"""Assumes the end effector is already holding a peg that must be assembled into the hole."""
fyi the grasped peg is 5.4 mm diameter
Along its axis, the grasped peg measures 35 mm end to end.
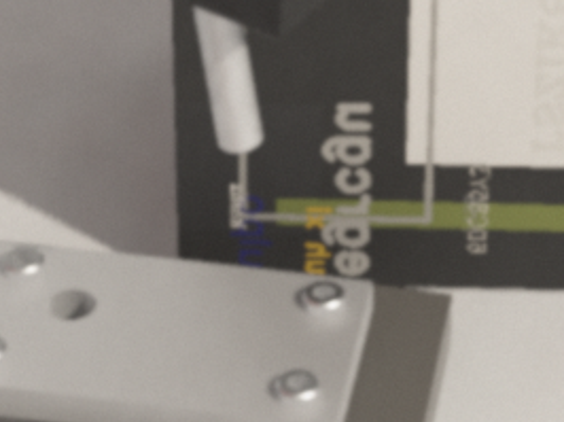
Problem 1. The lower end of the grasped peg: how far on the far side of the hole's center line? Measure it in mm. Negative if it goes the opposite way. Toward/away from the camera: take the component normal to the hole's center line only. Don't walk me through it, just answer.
-8.6
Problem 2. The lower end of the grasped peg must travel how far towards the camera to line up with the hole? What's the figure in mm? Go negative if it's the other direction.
-8.6
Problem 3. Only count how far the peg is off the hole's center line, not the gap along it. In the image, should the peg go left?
Yes
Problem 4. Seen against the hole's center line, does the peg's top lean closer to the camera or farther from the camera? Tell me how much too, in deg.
Farther, 8°
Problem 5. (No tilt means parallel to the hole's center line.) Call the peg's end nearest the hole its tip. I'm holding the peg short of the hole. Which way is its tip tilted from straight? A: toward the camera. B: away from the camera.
A
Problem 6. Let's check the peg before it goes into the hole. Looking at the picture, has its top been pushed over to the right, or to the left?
Left
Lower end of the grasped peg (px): [241, 144]
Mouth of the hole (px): [71, 304]
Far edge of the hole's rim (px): [71, 289]
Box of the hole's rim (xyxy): [47, 289, 96, 320]
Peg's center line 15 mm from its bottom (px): [221, 34]
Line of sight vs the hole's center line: 52°
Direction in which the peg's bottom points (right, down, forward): [0.14, 0.92, 0.37]
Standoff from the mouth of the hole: 30.3 mm
